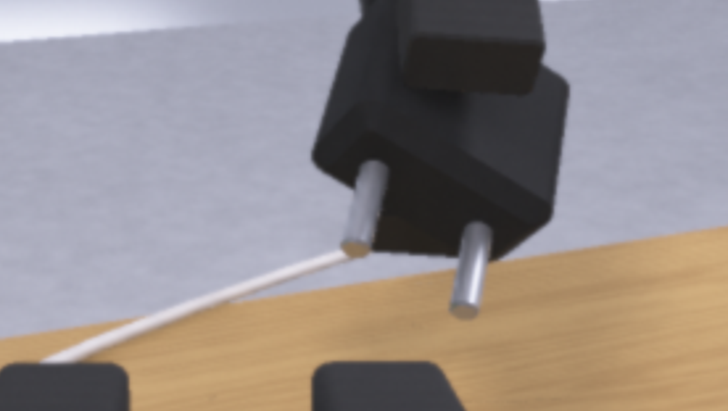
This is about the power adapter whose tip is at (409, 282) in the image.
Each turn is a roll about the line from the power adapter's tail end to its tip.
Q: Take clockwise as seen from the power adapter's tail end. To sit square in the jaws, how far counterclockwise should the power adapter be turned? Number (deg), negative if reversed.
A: -25

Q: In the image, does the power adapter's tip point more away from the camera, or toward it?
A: toward
